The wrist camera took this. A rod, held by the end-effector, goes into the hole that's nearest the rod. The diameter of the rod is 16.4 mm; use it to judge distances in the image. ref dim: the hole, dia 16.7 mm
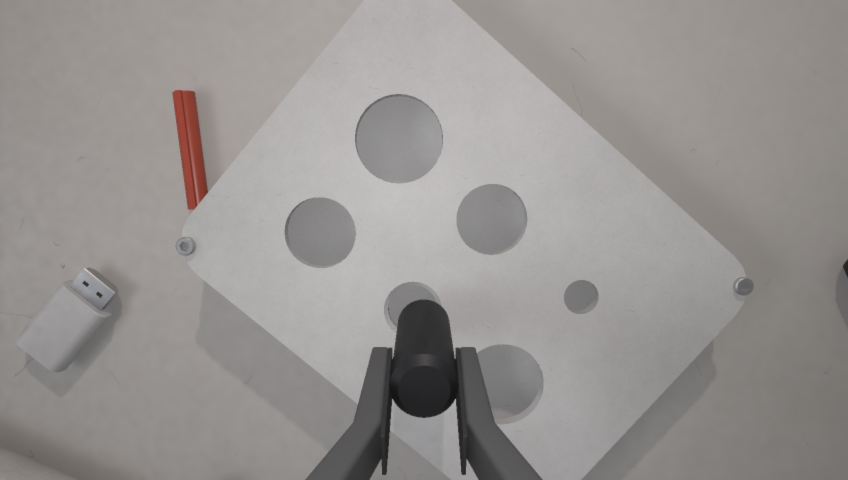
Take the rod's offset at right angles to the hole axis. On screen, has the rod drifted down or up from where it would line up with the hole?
Down
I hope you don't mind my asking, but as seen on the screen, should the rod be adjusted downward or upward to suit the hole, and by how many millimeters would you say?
Upward, 1.8 mm
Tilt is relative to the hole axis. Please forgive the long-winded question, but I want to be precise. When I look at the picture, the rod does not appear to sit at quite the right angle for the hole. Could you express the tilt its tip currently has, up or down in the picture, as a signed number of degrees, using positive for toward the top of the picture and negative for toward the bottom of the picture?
+4.5°
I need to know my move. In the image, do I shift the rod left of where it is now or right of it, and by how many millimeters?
Left of it, 3.5 mm
